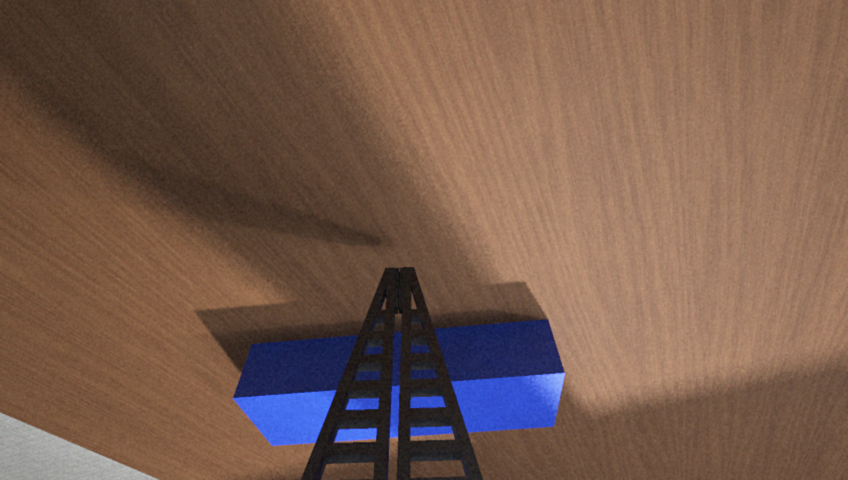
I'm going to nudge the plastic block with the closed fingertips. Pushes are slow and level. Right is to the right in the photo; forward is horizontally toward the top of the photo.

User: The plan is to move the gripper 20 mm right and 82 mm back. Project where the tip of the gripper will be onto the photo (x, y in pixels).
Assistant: (444, 379)

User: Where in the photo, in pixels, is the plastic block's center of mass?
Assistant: (403, 385)

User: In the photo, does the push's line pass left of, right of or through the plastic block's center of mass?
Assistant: Right of it

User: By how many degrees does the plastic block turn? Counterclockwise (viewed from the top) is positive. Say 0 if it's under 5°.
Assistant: -20

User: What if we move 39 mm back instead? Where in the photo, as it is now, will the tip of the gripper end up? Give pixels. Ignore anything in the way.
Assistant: (403, 331)
